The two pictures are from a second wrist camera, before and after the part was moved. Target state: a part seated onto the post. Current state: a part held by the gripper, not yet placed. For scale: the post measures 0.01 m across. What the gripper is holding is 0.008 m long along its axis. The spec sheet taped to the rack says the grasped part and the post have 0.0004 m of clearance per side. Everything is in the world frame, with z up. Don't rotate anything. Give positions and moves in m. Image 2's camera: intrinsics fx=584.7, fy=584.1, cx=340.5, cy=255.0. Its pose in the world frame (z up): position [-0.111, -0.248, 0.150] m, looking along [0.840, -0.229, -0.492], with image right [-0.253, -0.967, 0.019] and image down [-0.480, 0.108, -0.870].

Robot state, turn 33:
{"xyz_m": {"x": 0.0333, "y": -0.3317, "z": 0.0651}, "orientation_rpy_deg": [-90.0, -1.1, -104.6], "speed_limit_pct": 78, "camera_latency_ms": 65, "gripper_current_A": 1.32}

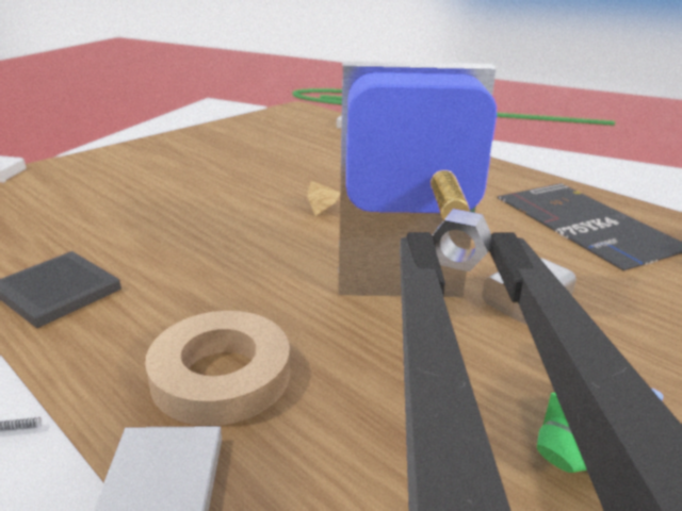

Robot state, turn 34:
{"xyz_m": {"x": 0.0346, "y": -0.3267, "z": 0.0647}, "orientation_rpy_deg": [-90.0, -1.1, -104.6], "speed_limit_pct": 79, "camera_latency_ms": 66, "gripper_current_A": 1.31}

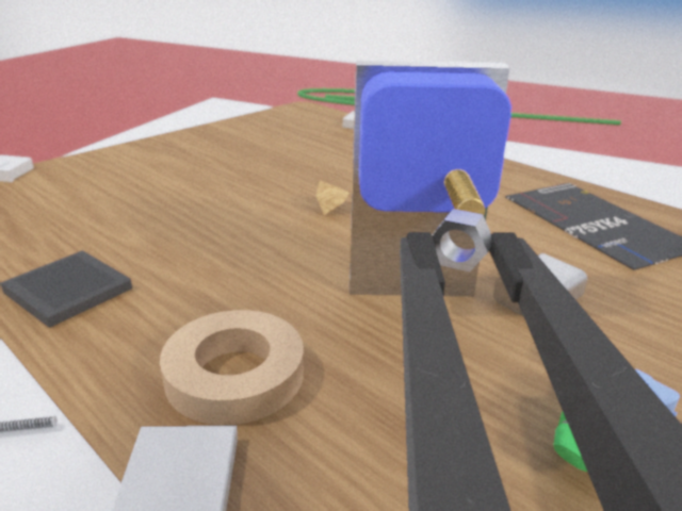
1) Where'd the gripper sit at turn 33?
{"x": 0.0333, "y": -0.3317, "z": 0.0651}
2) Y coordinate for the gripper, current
-0.3267 m
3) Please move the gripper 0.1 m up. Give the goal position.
{"x": 0.0346, "y": -0.3267, "z": 0.1647}
